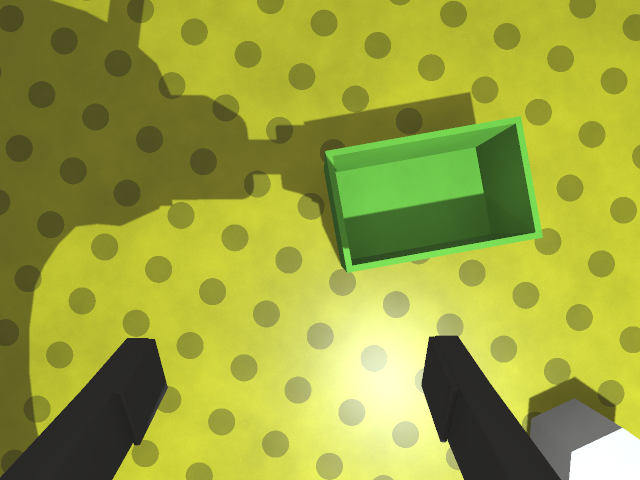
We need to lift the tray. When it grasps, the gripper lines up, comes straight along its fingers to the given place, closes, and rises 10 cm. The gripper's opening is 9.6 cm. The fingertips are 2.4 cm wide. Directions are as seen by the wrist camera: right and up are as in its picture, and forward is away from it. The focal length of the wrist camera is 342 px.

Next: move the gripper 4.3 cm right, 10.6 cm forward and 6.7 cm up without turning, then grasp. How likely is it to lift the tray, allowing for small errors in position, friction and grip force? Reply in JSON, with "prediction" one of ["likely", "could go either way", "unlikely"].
{"prediction": "likely"}
